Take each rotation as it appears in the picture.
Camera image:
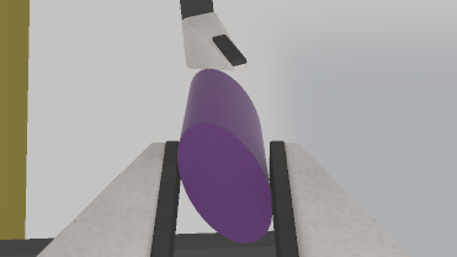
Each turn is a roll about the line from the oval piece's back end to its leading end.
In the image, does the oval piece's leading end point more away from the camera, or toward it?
Away
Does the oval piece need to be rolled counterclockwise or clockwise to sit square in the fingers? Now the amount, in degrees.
28° clockwise
